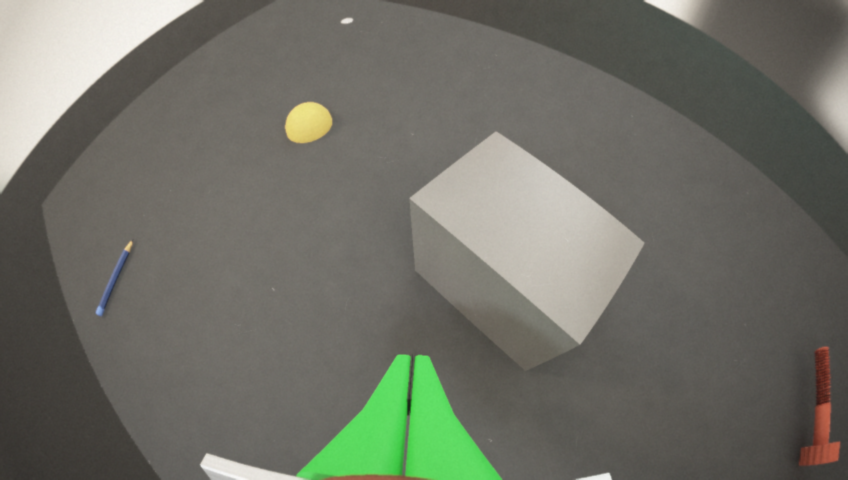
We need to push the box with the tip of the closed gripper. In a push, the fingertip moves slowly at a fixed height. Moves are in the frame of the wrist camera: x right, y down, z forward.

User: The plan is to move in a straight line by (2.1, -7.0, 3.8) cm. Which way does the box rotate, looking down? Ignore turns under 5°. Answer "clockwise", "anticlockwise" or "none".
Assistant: clockwise

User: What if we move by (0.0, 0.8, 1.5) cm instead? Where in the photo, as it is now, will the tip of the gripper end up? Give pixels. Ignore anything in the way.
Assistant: (414, 367)

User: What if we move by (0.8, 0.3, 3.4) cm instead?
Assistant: (429, 345)

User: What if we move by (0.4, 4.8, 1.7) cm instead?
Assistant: (421, 430)

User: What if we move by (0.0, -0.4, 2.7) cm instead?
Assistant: (414, 338)

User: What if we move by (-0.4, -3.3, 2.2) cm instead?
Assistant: (405, 284)

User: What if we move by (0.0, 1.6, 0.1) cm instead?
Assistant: (413, 392)

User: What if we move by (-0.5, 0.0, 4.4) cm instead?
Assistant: (407, 336)
